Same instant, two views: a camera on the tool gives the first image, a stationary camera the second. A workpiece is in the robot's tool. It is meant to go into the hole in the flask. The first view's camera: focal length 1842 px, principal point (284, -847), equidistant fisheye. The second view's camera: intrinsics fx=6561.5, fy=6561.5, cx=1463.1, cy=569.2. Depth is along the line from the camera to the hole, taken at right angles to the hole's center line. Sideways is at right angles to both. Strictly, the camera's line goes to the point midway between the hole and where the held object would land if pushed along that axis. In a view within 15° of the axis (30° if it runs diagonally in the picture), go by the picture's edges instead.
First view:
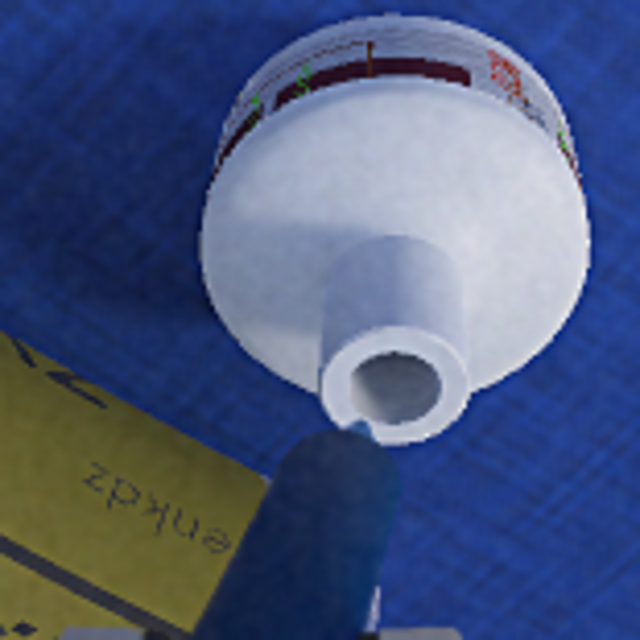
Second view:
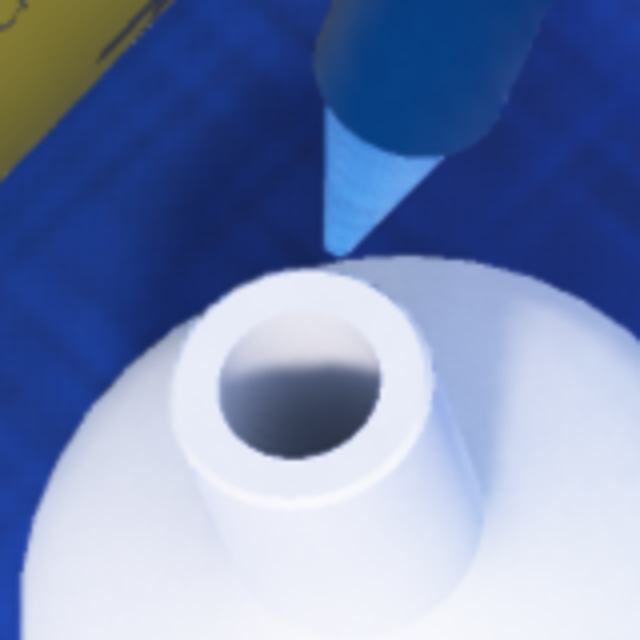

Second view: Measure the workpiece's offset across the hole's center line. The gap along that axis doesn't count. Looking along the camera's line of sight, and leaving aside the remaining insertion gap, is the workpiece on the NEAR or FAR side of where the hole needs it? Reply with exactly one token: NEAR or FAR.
FAR
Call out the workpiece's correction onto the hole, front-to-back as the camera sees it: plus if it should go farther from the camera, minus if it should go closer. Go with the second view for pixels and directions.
-1 mm
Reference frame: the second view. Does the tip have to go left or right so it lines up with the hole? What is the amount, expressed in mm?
5 mm left
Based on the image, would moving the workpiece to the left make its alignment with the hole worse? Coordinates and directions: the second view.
No
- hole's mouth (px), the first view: (394, 388)
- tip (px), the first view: (360, 427)
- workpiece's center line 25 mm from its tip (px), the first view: (330, 506)
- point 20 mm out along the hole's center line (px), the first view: (393, 510)
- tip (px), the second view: (338, 241)
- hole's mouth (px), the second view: (299, 384)
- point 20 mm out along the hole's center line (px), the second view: (231, 222)
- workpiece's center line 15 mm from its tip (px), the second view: (396, 107)
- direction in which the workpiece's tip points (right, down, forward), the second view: [-0.34, 0.41, 0.84]
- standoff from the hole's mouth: 12 mm
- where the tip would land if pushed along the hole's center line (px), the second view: (376, 339)
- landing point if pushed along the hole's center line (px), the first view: (363, 357)
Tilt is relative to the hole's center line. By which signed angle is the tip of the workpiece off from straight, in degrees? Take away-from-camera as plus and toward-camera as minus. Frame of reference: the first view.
+20°
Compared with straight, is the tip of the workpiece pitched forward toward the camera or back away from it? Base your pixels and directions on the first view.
The tip is pitched back away from the camera.
